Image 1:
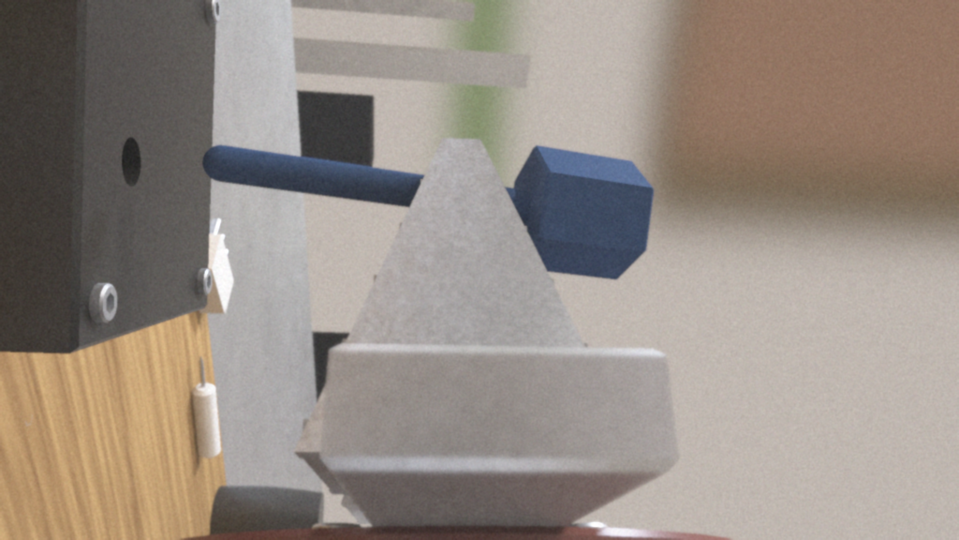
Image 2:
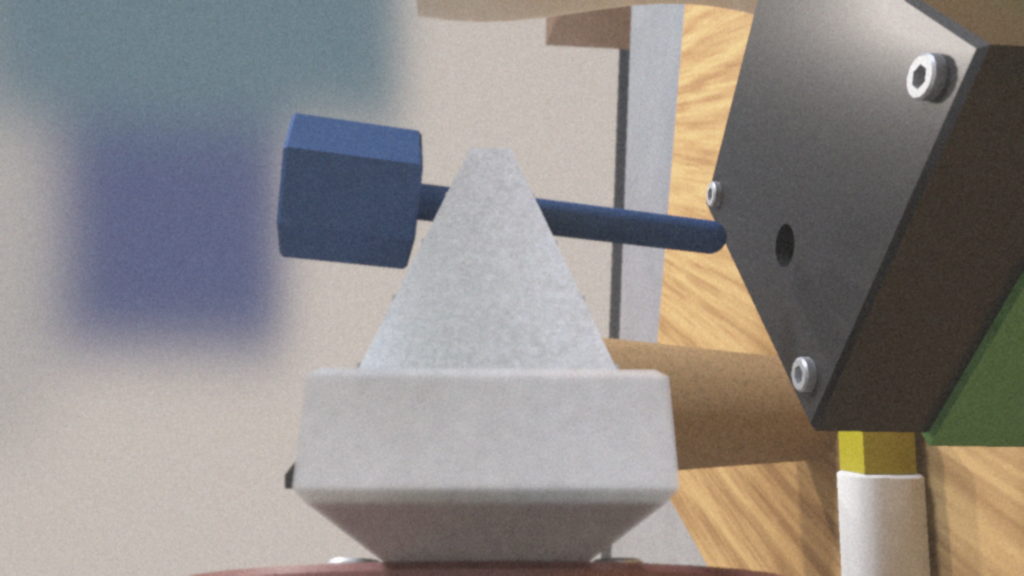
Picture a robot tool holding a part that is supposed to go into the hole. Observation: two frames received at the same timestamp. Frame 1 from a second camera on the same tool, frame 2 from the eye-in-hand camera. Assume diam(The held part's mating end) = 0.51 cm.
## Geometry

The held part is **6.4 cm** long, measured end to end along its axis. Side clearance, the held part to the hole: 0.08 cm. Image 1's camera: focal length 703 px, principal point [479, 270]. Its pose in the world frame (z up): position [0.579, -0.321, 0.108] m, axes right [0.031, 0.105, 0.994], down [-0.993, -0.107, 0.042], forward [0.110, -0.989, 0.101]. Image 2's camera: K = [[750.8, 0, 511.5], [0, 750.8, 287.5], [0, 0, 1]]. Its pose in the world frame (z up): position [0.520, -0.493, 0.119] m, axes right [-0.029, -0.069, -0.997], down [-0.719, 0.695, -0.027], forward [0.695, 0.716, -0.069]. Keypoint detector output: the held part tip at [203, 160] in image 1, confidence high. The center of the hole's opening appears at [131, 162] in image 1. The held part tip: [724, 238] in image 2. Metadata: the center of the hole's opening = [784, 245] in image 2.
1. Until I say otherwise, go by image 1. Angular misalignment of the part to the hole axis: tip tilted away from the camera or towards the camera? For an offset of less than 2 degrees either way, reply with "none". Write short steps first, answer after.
If it were straight, the part would be seen about 74° from end-on
It's seen about 82° from end-on
Its back end leans 82 - 74 = 8° away from the camera, so its tip points towards the camera
So: towards
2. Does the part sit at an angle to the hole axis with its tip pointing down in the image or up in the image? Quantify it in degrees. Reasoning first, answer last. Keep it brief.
Tip at [203, 160]
50 mm back along its center line: [543, 209]
If it were straight, that would be at [558, 180]
The difference has a component of 29.9 px down in the image
At about 6.69 px/mm, that's 29.9 / 6.69 = 4.5 mm
Its back end leans asin(4.5 / 50) = 5° that way, so its tip points up in the image
So: up, 5 degrees
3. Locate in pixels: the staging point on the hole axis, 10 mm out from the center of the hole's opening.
[207, 166]
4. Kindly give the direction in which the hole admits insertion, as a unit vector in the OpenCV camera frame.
[-0.99, -0.04, -0.10]
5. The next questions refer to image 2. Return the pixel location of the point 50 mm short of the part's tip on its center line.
[393, 198]
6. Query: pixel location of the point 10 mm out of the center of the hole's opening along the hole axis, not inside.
[720, 243]
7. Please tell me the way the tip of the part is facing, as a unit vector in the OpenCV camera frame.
[0.97, 0.10, 0.22]
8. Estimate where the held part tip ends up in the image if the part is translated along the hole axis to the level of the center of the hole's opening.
[783, 240]
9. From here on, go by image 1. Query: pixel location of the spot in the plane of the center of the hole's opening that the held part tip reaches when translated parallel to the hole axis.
[132, 156]
